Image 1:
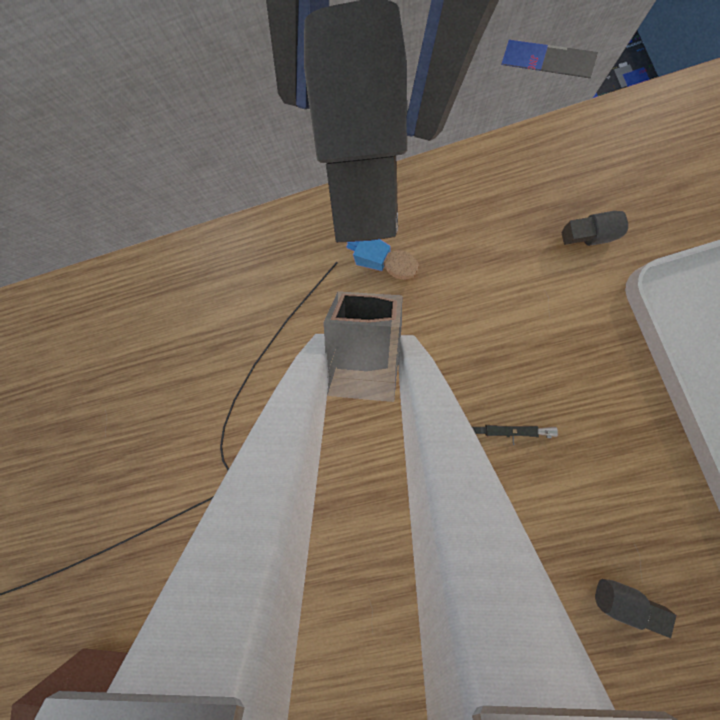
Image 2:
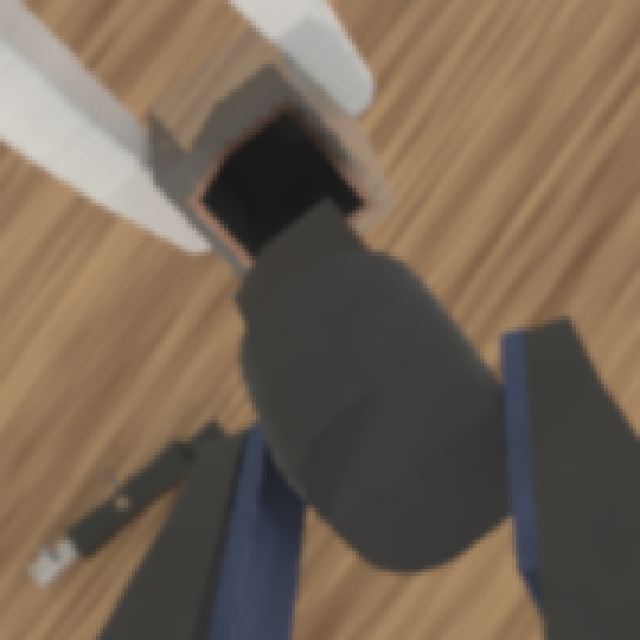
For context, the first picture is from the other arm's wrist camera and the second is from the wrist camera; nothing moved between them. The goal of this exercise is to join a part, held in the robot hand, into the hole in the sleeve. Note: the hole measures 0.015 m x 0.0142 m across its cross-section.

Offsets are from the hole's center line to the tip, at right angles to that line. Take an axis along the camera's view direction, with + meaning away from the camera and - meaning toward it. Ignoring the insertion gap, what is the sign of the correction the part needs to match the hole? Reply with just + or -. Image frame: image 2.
-
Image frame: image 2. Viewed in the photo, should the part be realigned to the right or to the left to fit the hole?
Left
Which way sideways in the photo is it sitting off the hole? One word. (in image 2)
right
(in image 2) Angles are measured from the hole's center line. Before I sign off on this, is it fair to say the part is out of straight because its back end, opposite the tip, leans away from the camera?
No
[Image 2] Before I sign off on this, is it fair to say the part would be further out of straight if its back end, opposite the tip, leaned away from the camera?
No
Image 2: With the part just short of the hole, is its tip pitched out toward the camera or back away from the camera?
Back away from the camera
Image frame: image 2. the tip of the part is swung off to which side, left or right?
left
